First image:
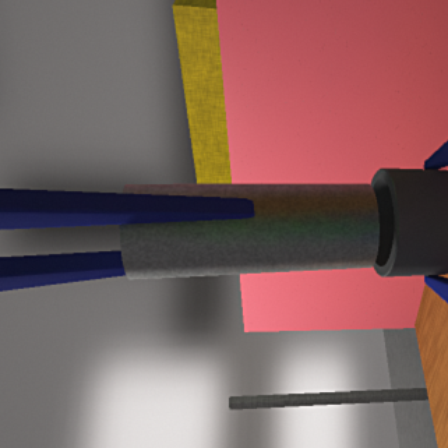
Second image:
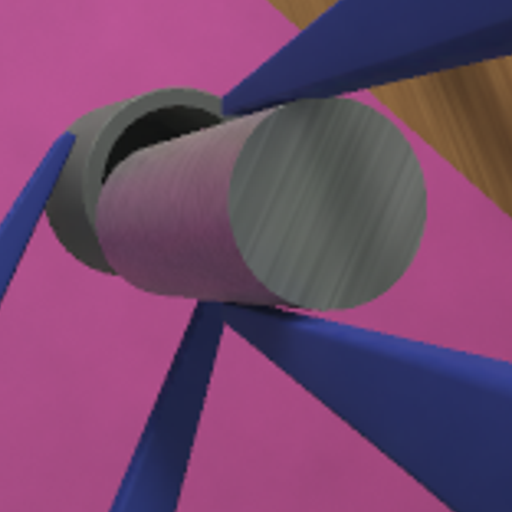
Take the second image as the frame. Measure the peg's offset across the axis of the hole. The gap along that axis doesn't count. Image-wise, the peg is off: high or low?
Low
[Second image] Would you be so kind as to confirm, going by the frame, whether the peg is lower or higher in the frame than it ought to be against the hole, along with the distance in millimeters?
Lower, 5.1 mm
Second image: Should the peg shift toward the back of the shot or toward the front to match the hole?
Toward the back
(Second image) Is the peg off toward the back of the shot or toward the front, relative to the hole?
Toward the front
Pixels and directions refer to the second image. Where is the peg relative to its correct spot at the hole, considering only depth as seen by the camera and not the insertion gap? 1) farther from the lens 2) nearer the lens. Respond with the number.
2
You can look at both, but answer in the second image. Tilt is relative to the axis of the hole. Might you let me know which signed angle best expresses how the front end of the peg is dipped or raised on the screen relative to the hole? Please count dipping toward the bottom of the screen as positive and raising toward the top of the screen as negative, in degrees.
+2°
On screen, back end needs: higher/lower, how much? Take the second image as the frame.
Lower, 2°
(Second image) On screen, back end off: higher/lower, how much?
Higher, 2°
